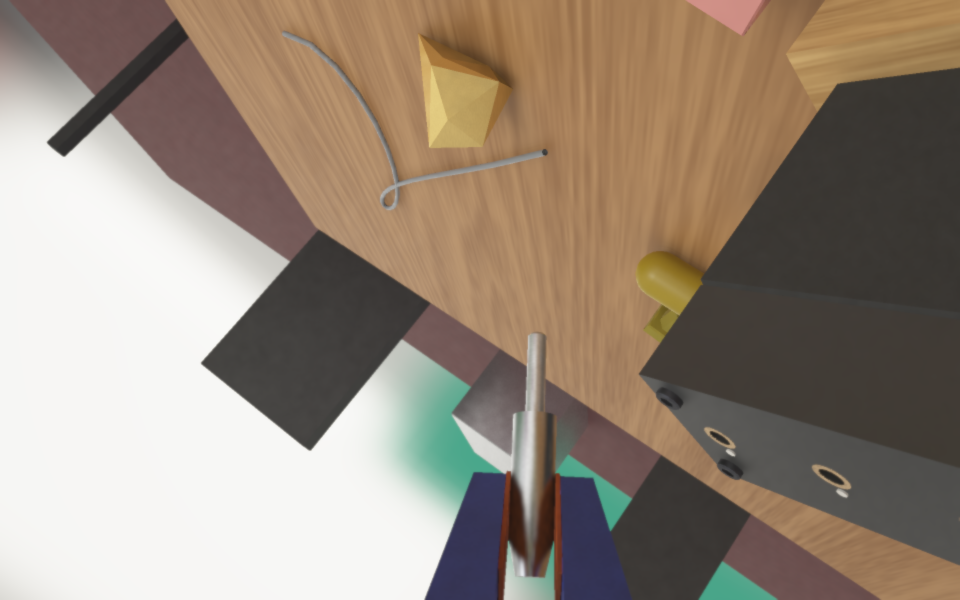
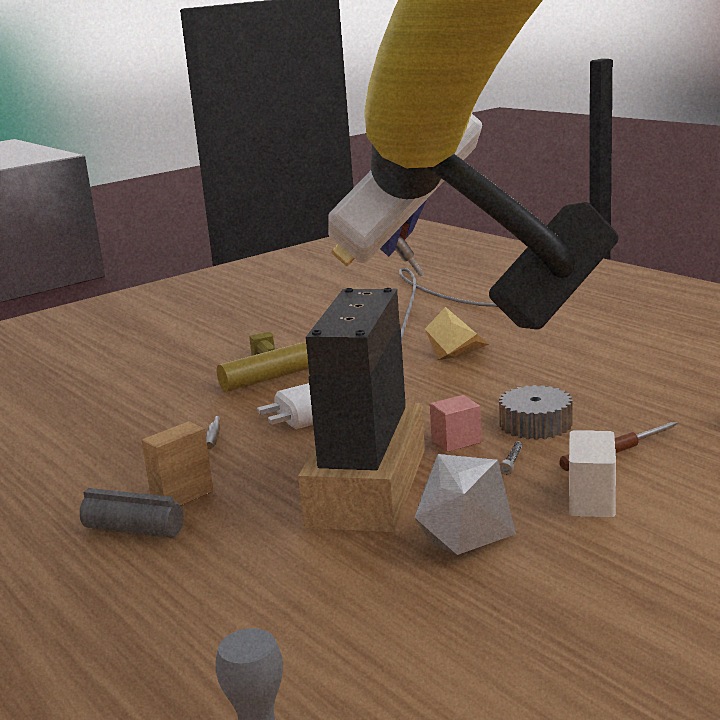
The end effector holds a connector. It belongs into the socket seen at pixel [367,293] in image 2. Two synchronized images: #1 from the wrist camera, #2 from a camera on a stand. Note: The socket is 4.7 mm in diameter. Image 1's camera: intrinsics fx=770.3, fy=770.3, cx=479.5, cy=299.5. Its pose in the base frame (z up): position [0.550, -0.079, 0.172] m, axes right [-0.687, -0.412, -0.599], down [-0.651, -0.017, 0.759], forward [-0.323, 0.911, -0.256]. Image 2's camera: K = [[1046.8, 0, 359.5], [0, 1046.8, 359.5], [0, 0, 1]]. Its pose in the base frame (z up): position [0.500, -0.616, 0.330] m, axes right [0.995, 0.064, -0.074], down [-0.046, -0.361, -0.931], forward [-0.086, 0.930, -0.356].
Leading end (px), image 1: [537, 333]
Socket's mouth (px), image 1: [719, 437]
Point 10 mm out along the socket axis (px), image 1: [693, 477]
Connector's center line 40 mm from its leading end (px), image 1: [531, 526]
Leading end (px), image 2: [421, 275]
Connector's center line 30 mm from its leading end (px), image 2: [399, 243]
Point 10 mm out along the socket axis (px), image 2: [366, 279]
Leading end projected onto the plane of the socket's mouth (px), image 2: [422, 280]
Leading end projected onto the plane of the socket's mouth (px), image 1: [548, 319]

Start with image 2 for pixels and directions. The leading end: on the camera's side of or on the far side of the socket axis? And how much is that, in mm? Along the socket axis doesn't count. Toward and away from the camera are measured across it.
Far side, 21.1 mm

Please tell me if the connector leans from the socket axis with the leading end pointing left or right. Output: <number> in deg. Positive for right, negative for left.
28

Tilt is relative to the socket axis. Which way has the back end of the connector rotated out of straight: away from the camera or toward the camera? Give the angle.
Toward the camera, 20°

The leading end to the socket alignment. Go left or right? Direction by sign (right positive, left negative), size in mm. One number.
-37.3

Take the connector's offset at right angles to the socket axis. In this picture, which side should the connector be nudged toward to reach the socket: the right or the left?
It should be nudged toward the left.
